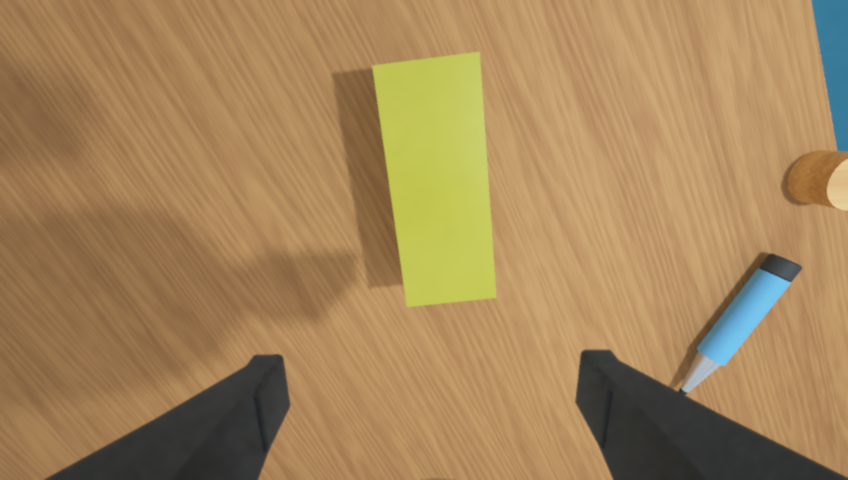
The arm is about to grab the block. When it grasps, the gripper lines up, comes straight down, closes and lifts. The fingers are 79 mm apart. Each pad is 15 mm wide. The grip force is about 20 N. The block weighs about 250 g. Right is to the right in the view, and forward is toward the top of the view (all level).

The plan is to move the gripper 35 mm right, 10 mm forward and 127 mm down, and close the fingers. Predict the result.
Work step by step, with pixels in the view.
Open fingertips: (420, 227) and (556, 224)
Their height above the table: 21 mm
Way in: a finger hits the block at (405, 253).
Answer: A finger hits the block on the way in.
